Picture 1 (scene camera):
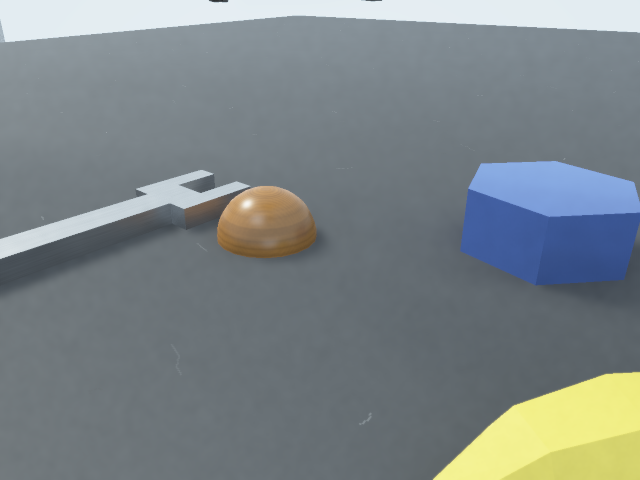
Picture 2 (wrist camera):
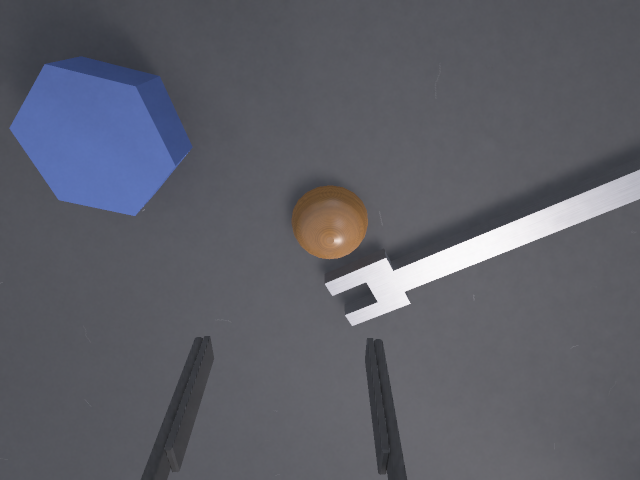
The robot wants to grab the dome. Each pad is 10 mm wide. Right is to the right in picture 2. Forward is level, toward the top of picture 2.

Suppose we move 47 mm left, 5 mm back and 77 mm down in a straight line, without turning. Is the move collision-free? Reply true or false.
true
